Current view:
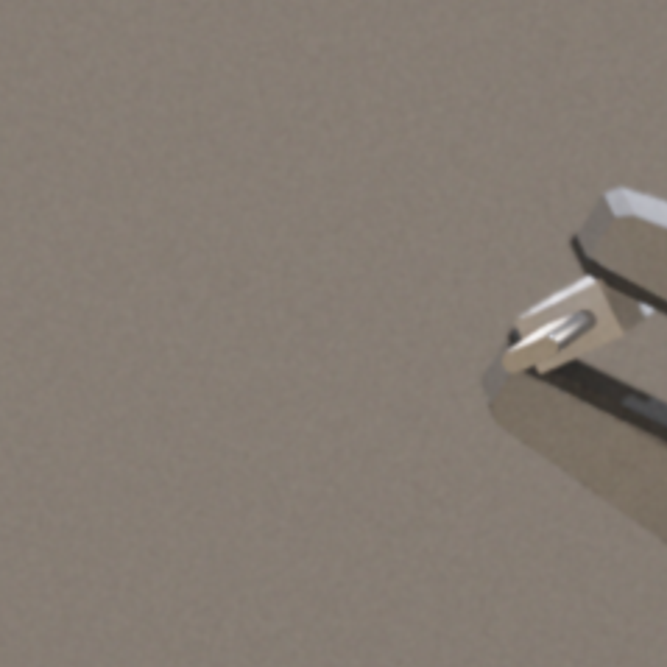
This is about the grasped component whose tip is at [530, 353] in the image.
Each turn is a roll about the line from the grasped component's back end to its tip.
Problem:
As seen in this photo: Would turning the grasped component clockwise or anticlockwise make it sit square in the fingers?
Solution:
Anticlockwise

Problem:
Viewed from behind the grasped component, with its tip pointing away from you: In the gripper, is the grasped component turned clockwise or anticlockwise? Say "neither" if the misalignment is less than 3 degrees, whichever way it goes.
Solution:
Anticlockwise

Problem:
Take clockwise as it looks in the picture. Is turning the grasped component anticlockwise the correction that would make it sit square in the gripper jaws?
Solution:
Yes

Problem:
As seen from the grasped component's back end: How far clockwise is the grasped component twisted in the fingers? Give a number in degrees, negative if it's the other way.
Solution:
-30
